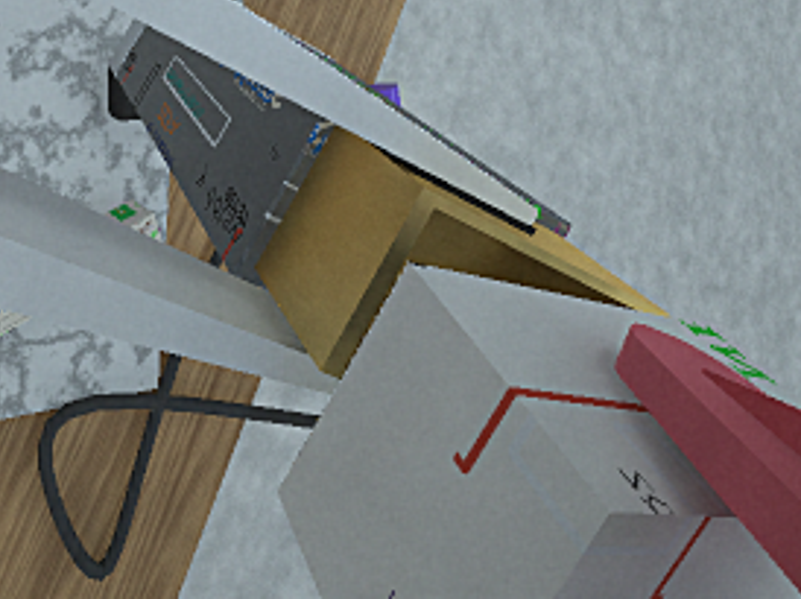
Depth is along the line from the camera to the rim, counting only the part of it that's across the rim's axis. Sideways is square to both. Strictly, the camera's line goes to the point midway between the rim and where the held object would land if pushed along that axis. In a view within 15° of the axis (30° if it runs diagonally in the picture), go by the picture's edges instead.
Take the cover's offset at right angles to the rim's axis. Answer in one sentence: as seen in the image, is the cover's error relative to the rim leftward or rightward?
Its error is leftward.
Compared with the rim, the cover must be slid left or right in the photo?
Right
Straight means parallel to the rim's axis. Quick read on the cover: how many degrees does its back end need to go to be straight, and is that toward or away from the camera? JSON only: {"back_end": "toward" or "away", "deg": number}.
{"back_end": "toward", "deg": 8}
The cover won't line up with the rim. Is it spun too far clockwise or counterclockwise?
It's spun 8° too far counterclockwise.
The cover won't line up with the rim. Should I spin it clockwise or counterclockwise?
Spin it 8° clockwise.
